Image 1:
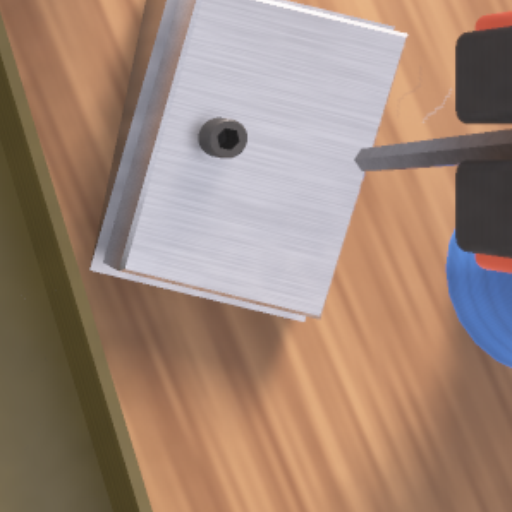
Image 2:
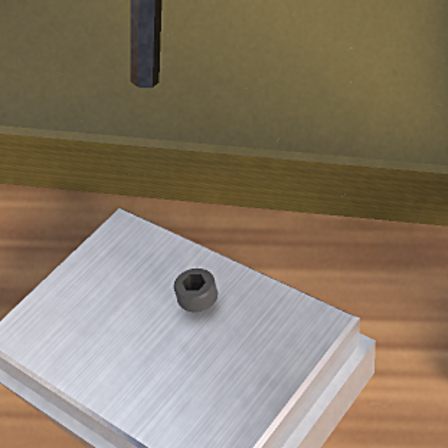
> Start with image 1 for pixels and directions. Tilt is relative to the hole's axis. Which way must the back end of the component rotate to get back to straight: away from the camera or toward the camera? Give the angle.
Away from the camera, 16°
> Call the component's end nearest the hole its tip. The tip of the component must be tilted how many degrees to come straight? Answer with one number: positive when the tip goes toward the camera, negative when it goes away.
+16°
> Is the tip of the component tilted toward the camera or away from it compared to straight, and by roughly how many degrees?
Away from the camera, 16°
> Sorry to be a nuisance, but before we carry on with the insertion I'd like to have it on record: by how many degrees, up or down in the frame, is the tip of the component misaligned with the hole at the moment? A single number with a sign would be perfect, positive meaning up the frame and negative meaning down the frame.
-5°
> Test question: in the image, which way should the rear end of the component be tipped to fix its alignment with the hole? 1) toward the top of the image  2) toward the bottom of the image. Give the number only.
2
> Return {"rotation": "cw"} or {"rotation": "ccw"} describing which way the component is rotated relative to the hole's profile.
{"rotation": "ccw"}
